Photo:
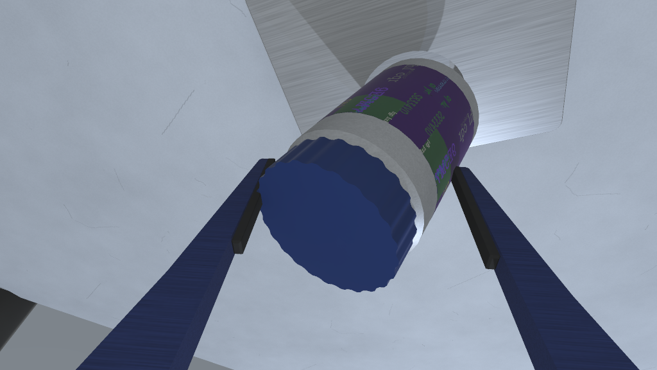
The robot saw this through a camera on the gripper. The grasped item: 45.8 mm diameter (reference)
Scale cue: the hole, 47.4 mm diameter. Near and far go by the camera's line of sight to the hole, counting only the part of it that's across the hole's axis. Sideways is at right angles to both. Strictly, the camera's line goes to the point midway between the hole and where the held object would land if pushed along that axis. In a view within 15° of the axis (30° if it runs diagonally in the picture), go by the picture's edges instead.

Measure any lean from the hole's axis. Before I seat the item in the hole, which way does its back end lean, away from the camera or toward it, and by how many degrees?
Toward the camera, by 11 degrees.

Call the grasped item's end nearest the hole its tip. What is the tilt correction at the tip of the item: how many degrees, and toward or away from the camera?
11° toward the camera

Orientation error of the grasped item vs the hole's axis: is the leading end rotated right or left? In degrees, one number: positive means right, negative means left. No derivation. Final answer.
25

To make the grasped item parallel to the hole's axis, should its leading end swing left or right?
Left

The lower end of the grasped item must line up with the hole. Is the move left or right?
Left

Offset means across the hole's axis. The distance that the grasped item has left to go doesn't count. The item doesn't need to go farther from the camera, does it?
Yes, it does.

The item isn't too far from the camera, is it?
No, it isn't.

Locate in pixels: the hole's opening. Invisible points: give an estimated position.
[412, 102]

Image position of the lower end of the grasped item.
[420, 113]

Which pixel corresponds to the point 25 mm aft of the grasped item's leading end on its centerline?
[396, 141]

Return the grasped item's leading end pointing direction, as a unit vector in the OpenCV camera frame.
[0.52, -0.54, 0.66]

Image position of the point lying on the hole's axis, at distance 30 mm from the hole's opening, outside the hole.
[420, 138]

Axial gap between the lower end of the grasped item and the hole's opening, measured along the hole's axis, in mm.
18.5 mm

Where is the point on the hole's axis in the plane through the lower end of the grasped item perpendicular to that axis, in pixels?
[416, 123]

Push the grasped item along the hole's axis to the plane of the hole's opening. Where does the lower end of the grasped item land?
[415, 92]

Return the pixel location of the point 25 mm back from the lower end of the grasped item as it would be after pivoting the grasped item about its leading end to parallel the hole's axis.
[429, 148]
